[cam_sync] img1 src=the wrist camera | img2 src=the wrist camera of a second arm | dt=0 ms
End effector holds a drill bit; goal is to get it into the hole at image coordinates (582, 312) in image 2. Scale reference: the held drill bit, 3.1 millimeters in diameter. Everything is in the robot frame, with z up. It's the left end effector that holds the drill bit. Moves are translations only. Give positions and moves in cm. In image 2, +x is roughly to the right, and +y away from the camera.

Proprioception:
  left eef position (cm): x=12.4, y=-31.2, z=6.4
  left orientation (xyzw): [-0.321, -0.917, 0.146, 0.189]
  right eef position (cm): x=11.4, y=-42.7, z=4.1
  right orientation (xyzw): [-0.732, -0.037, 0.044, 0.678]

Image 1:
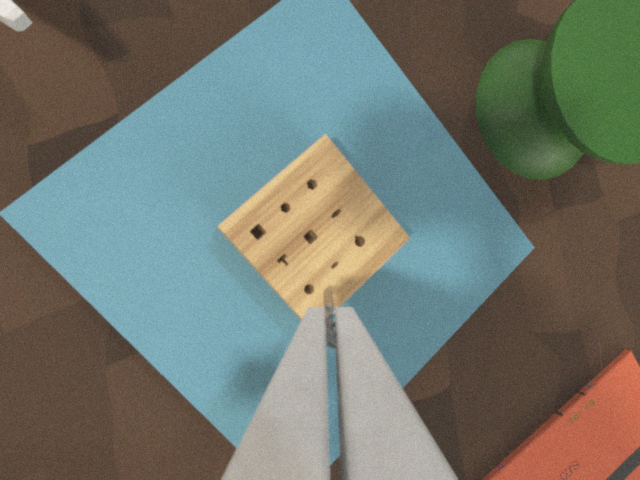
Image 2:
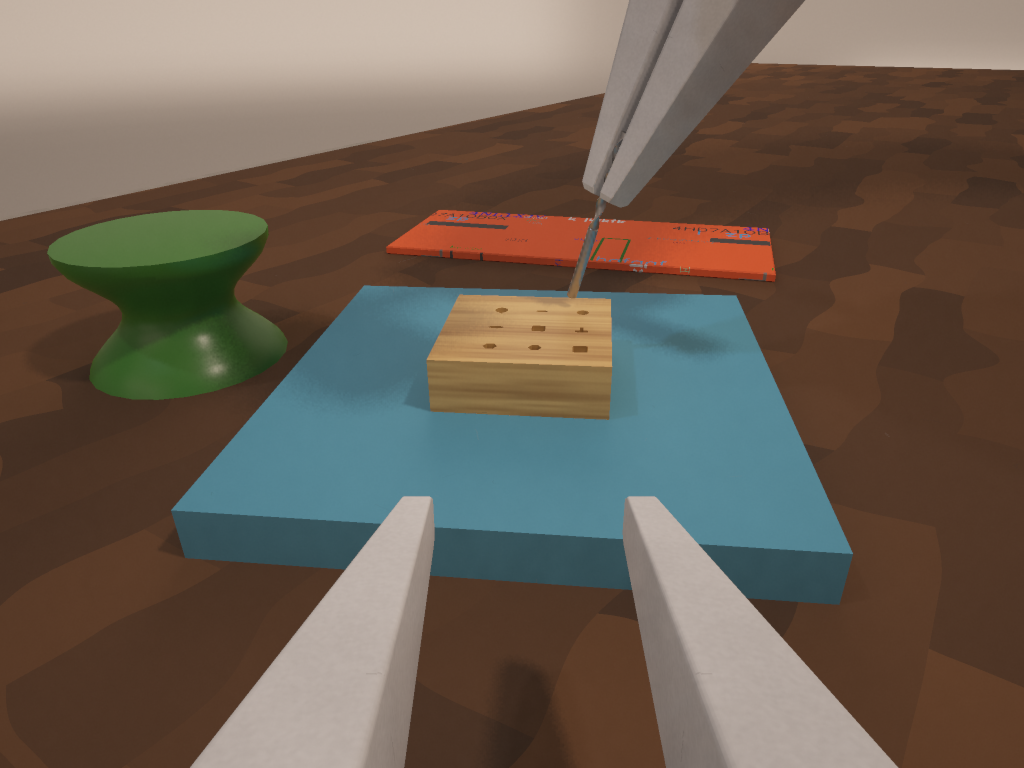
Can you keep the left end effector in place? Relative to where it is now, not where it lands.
x=0.0, y=0.0, z=0.0

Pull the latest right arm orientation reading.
[-0.732, -0.037, 0.044, 0.678]
